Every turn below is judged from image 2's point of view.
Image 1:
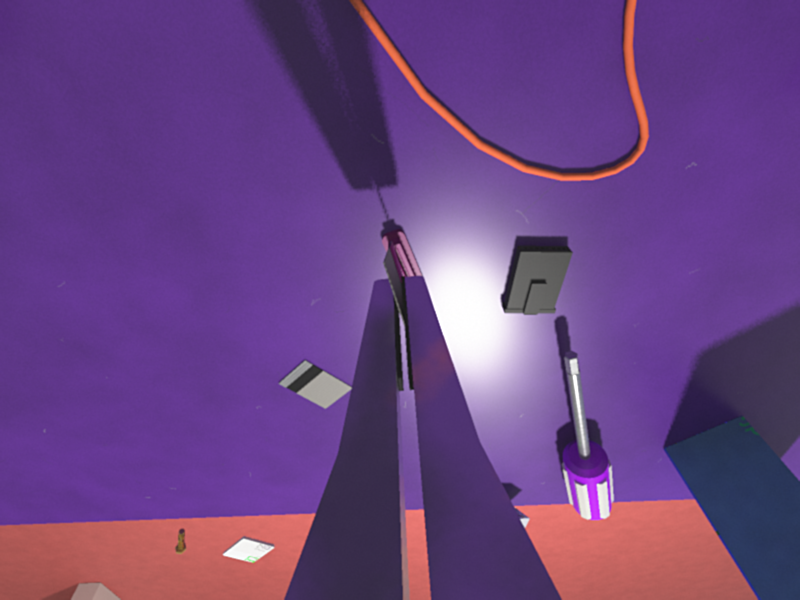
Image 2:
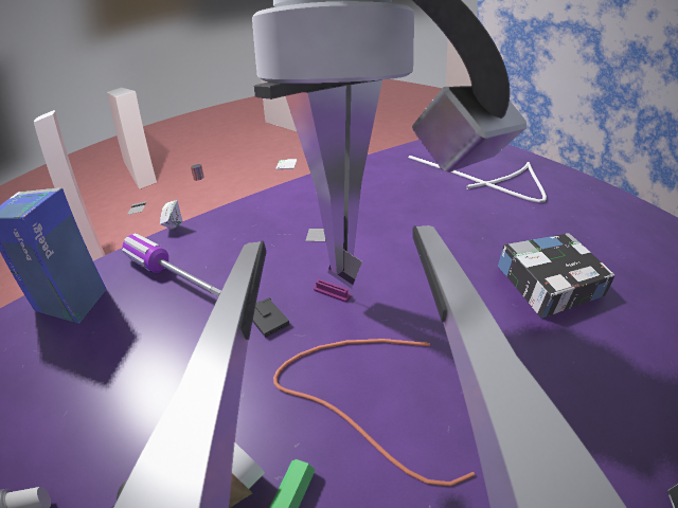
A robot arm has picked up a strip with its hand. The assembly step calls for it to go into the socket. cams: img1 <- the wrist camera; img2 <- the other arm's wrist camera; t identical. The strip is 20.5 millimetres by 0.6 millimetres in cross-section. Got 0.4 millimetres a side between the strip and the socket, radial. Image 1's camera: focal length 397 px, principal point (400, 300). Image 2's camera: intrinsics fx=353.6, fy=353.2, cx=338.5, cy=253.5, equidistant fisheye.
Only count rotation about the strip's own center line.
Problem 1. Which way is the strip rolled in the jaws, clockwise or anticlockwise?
anticlockwise
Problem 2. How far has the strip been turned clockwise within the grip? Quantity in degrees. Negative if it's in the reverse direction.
-12
